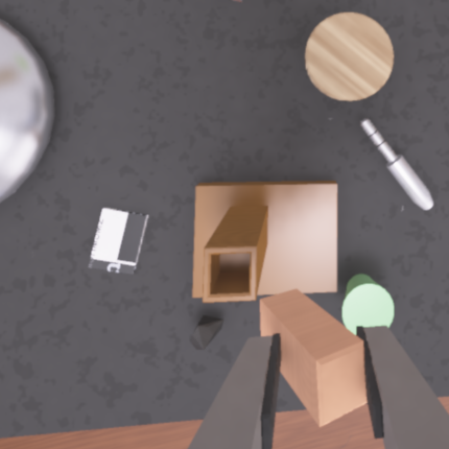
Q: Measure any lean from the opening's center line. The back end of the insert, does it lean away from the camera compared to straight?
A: No
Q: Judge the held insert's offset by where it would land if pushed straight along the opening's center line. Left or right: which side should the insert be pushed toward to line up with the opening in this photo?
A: left
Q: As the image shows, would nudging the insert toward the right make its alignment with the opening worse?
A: Yes
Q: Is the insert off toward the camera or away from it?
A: away
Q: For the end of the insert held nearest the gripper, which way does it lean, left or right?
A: right
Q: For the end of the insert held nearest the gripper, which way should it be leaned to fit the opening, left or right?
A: left
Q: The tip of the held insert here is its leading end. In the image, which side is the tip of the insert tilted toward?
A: Left
